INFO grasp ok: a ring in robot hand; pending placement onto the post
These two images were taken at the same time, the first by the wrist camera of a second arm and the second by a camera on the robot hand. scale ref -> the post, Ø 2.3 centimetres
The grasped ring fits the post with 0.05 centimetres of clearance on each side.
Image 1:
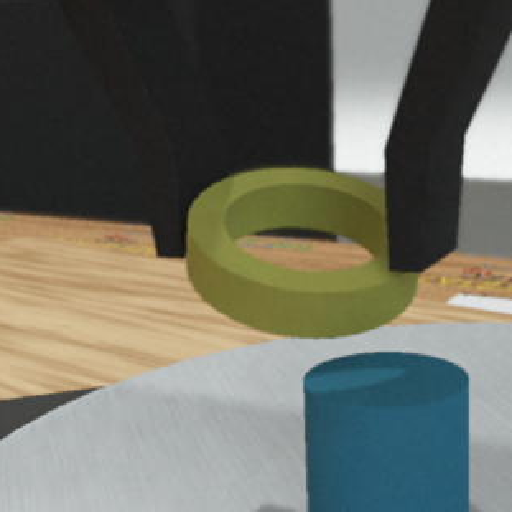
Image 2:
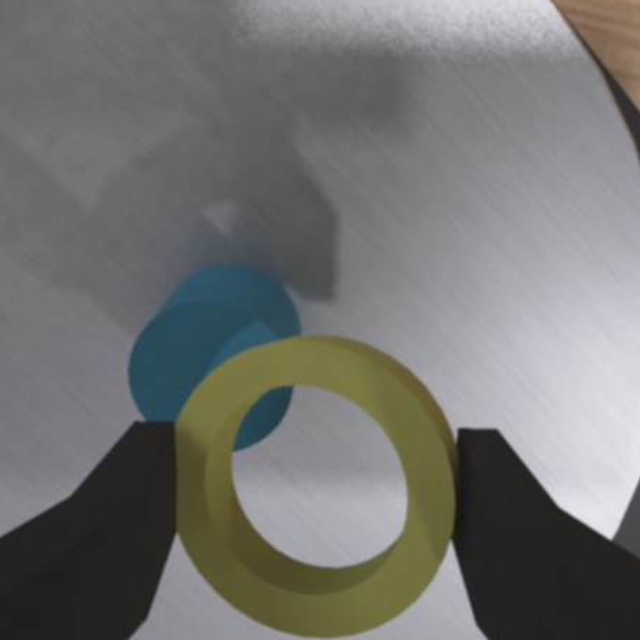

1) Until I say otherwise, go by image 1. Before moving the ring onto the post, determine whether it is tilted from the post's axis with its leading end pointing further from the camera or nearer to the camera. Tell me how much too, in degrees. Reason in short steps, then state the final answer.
If it were straight, the ring would be seen about 77° from end-on
It's seen about 57° from end-on
Its rear end leans 77 - 57 = 20° nearer to the camera, so its leading end points further from the camera
Final answer: Further, 20 degrees
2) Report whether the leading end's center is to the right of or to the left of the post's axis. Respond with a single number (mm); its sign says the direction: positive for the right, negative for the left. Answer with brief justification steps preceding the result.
Leading end at [302, 269], post at [385, 377]
Gap along the axis ≈ 12.6 mm
Pushed straight on, it lands at [305, 351]
Its miss has a component of 79.8 px to the left
Scale that way ≈ 6.92 px/mm
Offset = 79.8 / 6.92 = 11.5 mm
Final answer: -11.5
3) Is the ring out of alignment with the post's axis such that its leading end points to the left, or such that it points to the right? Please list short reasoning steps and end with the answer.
Leading end at [302, 269]
10 mm back along its center line: [308, 211]
If it were straight, that would be at [300, 202]
The difference has a component of 9.1 px to the right
At about 6.91 px/mm, that's 9.1 / 6.91 = 1.3 mm
Its rear end leans asin(1.3 / 10) = 7° that way, so its leading end points to the left
Final answer: Left
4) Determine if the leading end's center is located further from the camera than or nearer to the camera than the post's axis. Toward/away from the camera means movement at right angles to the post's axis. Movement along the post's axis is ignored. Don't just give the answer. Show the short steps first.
Image 1: leading end at [302, 269], post at [385, 377]
Image 2: leading end at [321, 472], post at [210, 380]
Let g be the gap along the axis, d the offset away from image 1's camera, and s the offset to the right in image 1
s ≈ -11.5 mm
In image 1 it looks 15.9 mm out along the axis: 0.94 g + 0.33 d + 0.01 s = 15.9
In image 2 it looks 17.0 mm across the axis (right is positive): 0.76 d - 0.65 s = 17.0
Solving: g = 12.6 mm, d = 12.5 mm
Final answer: Further
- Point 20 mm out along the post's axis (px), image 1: [383, 235]
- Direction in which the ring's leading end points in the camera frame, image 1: [-0.10, 0.85, 0.51]
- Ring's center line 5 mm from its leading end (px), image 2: [309, 483]
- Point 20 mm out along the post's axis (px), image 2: [178, 453]
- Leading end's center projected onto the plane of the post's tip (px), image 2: [324, 424]
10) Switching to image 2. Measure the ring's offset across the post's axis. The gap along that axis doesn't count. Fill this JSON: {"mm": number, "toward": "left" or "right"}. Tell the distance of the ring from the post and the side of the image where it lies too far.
{"mm": 16.8, "toward": "right"}
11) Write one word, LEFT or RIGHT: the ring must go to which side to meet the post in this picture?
LEFT
